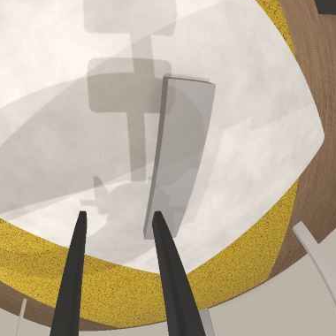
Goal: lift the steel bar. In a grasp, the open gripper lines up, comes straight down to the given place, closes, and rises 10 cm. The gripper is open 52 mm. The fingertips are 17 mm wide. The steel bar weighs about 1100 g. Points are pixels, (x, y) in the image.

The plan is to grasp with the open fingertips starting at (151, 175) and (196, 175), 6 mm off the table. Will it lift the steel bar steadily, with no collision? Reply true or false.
true
